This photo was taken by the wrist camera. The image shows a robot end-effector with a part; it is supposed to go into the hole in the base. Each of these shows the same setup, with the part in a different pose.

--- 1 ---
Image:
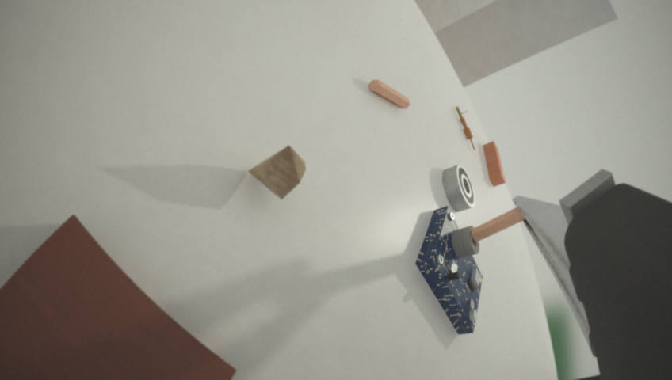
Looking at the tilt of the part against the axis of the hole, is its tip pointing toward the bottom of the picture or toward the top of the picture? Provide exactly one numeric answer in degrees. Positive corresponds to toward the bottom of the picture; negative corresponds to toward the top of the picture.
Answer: 8.6
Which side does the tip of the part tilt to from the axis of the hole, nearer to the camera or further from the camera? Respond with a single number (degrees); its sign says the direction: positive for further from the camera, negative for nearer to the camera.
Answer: 6.1
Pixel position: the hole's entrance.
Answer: [474, 239]
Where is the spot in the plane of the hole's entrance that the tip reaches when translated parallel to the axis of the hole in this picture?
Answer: [472, 236]
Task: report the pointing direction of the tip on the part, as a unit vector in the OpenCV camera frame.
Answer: [-0.62, 0.45, 0.64]

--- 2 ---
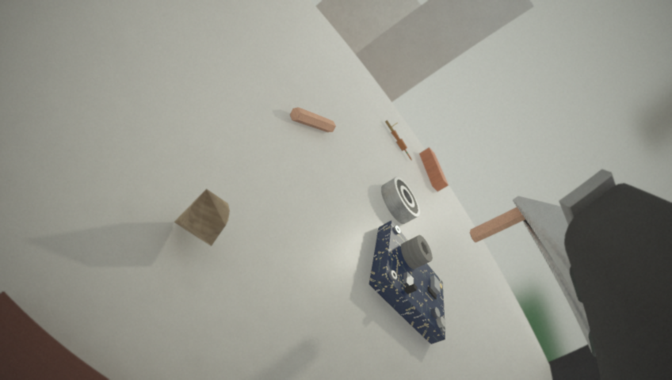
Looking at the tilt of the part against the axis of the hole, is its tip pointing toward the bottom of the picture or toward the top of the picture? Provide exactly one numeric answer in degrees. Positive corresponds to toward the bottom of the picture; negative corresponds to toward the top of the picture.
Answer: -2.9
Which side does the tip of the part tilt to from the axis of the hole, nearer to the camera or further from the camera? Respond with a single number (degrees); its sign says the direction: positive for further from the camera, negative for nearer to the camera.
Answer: 4.1
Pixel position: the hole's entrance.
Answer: [425, 248]
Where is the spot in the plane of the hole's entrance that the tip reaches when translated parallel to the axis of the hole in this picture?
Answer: [432, 256]
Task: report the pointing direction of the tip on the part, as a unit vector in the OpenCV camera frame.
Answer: [-0.73, 0.45, 0.52]

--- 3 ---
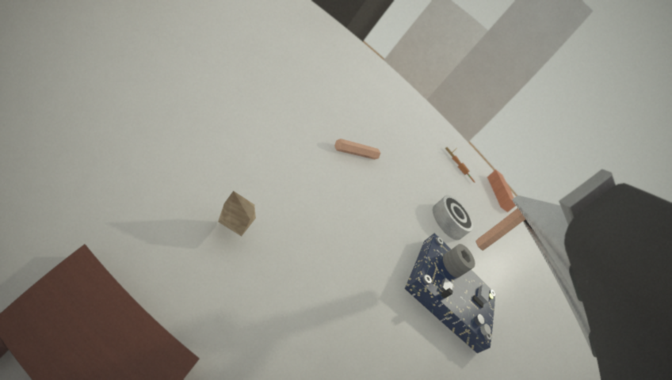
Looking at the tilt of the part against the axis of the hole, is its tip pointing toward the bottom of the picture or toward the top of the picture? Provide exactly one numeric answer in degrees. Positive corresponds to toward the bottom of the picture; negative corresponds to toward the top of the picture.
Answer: 0.0
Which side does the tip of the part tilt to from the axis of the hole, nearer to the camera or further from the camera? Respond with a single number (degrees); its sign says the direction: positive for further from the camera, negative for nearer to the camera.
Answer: 0.0
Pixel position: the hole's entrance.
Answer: [466, 255]
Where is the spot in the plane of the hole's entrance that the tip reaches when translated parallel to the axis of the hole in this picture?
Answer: [466, 254]
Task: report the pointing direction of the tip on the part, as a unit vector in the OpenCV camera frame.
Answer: [-0.54, 0.62, 0.57]

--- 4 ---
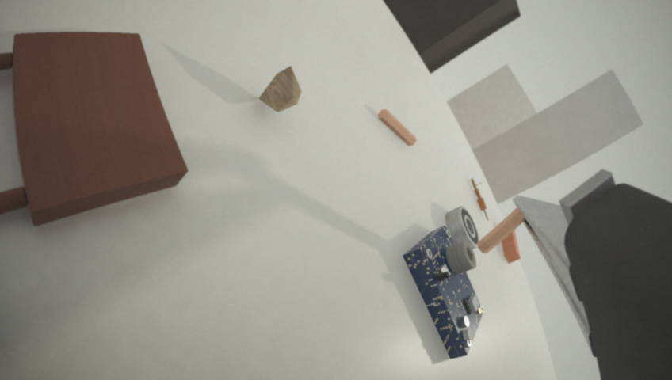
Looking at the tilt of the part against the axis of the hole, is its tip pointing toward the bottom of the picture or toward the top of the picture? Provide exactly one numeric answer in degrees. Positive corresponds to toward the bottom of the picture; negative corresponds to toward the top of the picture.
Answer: 16.5
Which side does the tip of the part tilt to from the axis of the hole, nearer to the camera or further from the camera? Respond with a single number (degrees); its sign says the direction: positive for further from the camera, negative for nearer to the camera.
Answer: 4.6
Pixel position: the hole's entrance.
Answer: [470, 254]
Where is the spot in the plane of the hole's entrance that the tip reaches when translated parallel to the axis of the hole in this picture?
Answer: [471, 252]
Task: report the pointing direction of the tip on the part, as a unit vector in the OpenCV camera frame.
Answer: [-0.56, 0.68, 0.48]
